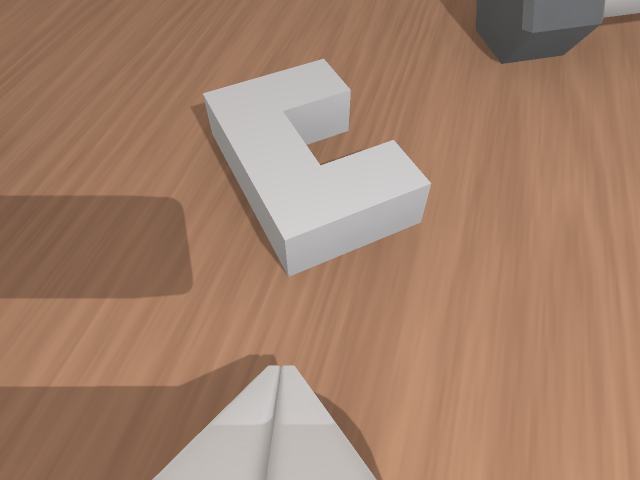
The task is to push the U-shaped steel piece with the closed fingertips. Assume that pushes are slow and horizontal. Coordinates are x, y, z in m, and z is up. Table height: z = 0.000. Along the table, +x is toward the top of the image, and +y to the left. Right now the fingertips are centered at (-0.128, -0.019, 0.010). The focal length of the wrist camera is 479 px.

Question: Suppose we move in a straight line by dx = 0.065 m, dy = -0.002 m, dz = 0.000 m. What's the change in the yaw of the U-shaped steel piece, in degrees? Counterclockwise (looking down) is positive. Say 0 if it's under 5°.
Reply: 0
